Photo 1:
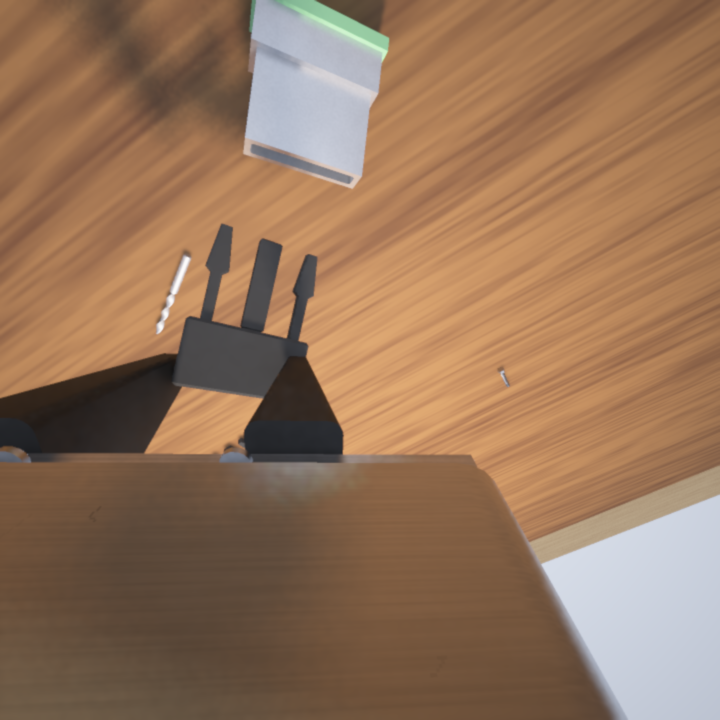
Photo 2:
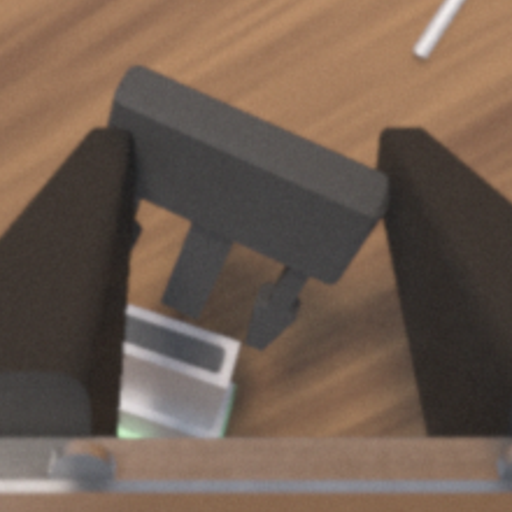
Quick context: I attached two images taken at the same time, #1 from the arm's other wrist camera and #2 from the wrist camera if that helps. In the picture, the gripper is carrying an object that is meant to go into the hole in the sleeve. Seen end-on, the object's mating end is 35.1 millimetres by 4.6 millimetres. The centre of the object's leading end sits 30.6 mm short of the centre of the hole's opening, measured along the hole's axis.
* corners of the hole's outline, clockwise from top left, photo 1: [250, 143], [354, 177], [349, 184], [249, 152]
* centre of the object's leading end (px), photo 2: [182, 300]
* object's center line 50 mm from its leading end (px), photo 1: [237, 390]
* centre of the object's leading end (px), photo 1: [271, 242]
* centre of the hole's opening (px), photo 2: [138, 332]
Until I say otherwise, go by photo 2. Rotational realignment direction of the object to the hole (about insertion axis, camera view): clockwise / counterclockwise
counterclockwise
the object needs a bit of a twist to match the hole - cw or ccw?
ccw
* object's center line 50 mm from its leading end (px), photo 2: [253, 138]
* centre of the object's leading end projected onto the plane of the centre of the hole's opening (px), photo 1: [282, 153]
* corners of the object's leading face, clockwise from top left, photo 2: [105, 251], [271, 329], [263, 352], [94, 272]
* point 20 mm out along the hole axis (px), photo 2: [142, 293]
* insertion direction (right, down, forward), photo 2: [-0.09, 0.62, 0.78]
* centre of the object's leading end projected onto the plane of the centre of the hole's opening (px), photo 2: [170, 359]
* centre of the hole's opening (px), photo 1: [303, 165]
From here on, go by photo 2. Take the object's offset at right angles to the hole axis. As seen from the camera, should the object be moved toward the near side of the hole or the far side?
far
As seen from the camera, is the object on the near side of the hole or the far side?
near
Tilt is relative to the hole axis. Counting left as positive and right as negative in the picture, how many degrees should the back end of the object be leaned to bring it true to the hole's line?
6°
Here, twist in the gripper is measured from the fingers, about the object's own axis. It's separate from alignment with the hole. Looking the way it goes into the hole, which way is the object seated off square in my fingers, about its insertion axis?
Clockwise
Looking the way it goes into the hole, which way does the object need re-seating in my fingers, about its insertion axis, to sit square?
Counterclockwise
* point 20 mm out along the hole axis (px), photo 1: [297, 221]
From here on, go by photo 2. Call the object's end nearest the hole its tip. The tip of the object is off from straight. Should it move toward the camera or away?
away
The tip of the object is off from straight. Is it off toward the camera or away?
toward
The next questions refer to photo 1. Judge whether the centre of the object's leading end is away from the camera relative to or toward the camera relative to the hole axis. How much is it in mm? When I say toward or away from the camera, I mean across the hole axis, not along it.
toward, 4 mm
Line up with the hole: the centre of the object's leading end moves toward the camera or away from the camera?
away
